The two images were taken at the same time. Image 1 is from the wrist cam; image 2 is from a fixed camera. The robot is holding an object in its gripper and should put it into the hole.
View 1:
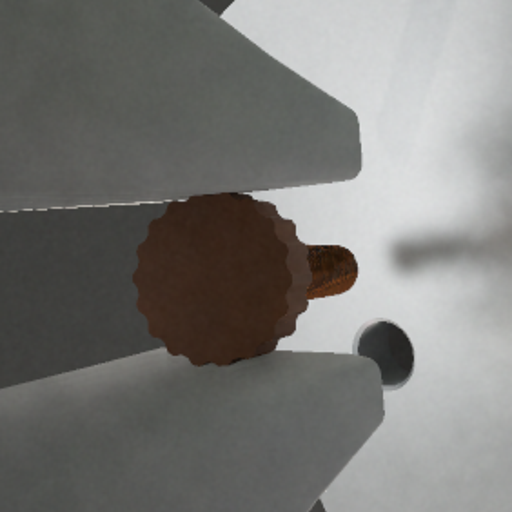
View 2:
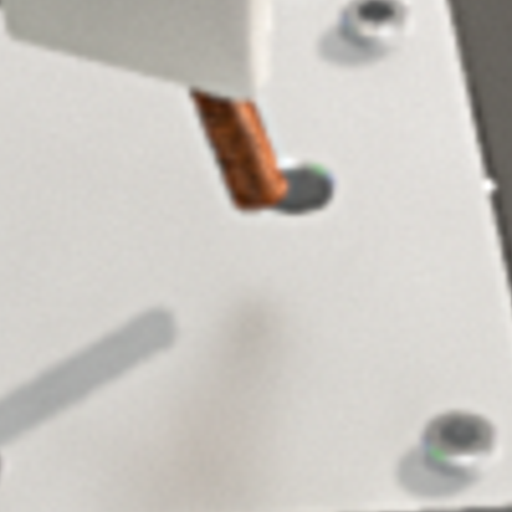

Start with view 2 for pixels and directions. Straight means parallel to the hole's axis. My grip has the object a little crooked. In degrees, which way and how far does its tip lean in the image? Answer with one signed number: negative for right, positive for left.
-17.1°
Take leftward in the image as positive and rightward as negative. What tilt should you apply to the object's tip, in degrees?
17.1°
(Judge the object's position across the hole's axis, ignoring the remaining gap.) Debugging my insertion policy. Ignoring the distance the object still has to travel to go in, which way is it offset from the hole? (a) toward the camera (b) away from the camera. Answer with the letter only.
a
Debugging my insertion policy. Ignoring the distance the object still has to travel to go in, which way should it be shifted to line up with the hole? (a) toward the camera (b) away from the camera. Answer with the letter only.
b
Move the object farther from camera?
Yes
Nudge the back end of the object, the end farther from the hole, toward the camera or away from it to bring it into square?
Toward the camera
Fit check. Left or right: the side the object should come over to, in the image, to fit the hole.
Right
